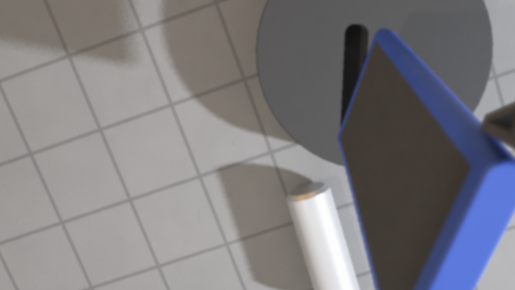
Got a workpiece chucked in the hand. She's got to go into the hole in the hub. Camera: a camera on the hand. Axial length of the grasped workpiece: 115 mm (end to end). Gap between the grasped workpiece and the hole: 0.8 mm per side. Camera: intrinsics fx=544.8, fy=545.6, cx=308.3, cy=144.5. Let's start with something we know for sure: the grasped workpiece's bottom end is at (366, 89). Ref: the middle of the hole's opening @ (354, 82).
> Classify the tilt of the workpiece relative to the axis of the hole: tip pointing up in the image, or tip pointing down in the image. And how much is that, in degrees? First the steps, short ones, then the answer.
Tip at (366, 89)
50 mm back along its center line: (390, 140)
If it were straight, that would be at (380, 107)
The difference has a component of 33.2 px down in the image
At about 3.45 px/mm, that's 33.2 / 3.45 = 9.6 mm
Its rear end leans asin(9.6 / 50) = 11° that way, so its tip points up in the image
Answer: Up, 11°
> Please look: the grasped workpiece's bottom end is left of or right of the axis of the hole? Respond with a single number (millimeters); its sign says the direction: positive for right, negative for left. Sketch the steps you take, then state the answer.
Tip at (366, 89), hole at (354, 82)
Gap along the axis ≈ 29.8 mm
Pushed straight in, it lands at (360, 82)
Its miss has a component of 5.9 px right
Scale that way ≈ 2.34 px/mm
Offset = 5.9 / 2.34 = 2.5 mm
Answer: 2.5
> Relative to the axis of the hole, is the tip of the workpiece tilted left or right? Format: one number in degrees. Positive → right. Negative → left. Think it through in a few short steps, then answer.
Tip at (366, 89)
50 mm back along its center line: (390, 140)
If it were straight, that would be at (380, 107)
The difference has a component of 10.9 px right
At about 3.5 px/mm, that's 10.9 / 3.5 = 3.1 mm
Its rear end leans asin(3.1 / 50) = 4° that way, so its tip points left
Answer: -4
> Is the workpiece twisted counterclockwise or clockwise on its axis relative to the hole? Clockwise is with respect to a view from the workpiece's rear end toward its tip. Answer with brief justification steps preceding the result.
Across its tip, its midline runs from (356, 86) to (375, 92)
Matched to the hole, that would run from (356, 89) to (375, 89)
So it's rolled about 16° clockwise
Answer: Clockwise
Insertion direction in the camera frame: [0.02, -0.20, 0.98]
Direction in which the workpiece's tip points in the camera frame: [-0.04, -0.39, 0.92]
